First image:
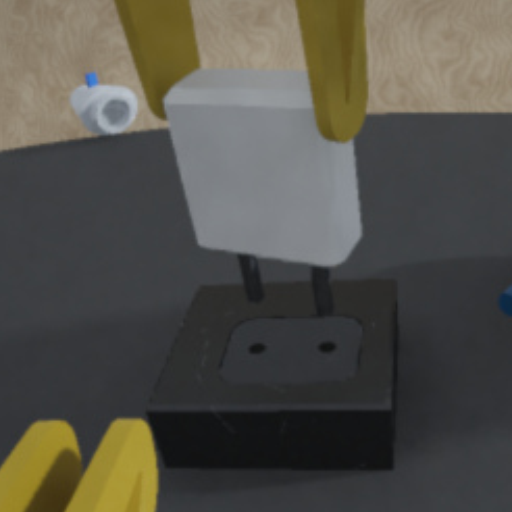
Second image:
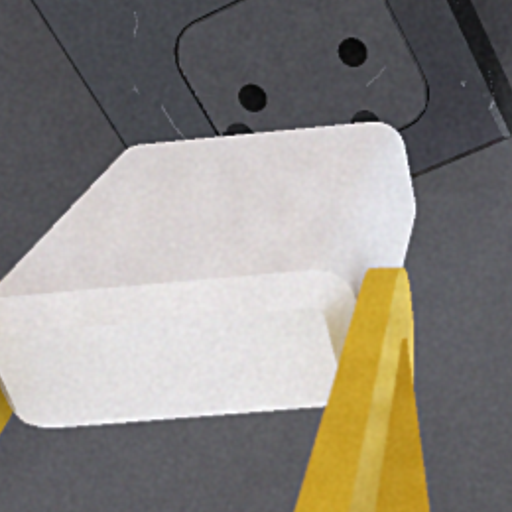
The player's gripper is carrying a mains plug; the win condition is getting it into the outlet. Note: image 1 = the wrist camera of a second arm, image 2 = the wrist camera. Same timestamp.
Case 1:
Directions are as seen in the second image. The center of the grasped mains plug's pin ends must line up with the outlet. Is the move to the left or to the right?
left
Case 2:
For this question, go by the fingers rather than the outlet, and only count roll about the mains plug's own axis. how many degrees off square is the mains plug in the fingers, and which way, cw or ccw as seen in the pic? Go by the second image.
5° ccw
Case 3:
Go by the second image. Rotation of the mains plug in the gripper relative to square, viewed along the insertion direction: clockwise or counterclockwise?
Counterclockwise
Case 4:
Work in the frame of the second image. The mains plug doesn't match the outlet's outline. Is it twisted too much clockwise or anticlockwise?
clockwise
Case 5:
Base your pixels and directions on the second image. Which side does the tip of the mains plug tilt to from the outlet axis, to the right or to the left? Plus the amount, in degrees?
2° left
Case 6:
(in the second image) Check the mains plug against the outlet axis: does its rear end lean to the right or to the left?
right
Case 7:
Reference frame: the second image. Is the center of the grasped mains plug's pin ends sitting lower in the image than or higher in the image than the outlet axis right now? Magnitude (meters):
0.0037 m lower
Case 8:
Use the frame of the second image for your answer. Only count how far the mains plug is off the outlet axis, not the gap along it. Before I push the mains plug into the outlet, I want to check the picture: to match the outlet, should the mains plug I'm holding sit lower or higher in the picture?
higher
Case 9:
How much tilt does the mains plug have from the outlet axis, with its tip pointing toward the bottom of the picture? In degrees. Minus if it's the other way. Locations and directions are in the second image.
-5
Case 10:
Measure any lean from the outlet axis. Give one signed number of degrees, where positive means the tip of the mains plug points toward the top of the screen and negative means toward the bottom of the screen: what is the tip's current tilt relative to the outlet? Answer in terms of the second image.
5
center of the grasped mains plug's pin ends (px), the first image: (290, 305)
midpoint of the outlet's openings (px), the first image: (291, 347)
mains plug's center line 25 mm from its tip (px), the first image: (274, 219)
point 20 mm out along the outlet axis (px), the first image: (282, 284)
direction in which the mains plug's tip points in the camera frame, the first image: [0.09, 0.69, 0.72]
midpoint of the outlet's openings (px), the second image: (302, 75)
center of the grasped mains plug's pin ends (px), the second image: (303, 129)
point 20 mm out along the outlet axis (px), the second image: (265, 110)
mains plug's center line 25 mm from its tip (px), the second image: (259, 205)
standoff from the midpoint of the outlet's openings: 0.0169 m
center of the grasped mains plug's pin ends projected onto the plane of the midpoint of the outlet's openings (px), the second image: (330, 98)
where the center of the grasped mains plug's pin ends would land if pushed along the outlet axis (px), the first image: (298, 359)
